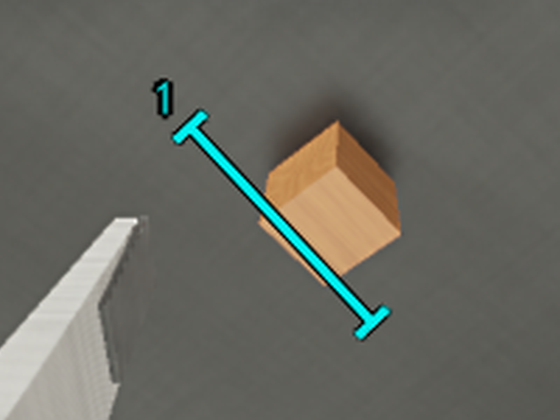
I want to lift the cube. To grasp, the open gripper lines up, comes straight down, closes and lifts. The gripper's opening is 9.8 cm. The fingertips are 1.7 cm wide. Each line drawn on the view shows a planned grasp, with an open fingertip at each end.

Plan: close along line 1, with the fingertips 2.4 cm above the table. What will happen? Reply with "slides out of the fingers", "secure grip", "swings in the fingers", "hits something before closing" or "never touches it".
secure grip
